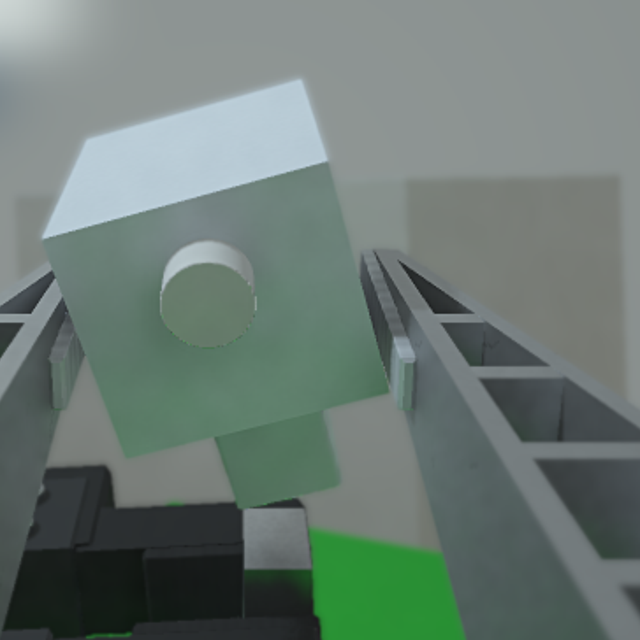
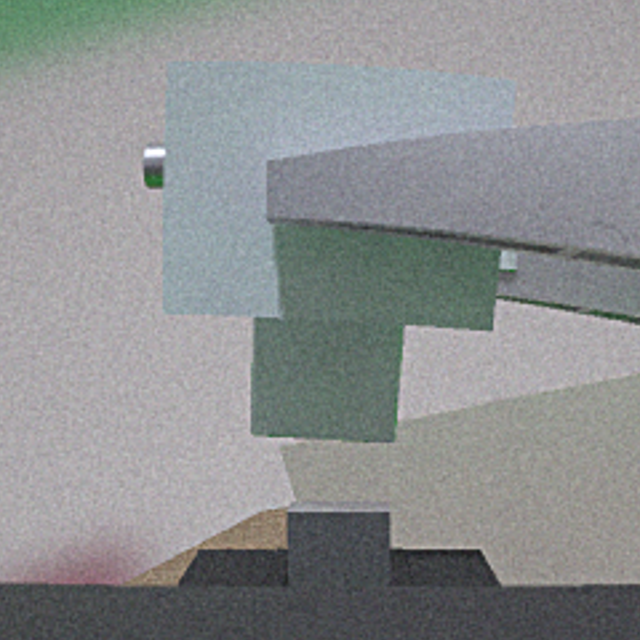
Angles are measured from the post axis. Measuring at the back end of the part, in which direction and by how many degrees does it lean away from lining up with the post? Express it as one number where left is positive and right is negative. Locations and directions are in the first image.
+16°
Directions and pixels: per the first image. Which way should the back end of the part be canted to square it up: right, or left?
It should be canted right.
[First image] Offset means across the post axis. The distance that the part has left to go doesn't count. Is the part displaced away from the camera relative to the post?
Yes
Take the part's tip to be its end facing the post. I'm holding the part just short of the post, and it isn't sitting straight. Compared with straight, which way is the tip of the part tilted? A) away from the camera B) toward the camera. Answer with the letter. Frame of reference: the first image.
A
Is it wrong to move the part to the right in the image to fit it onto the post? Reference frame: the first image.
Yes
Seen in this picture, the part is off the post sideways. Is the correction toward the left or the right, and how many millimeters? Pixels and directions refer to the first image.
Toward the left, 1.1 mm
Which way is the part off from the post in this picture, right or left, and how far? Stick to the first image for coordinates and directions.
Right, 1.1 mm
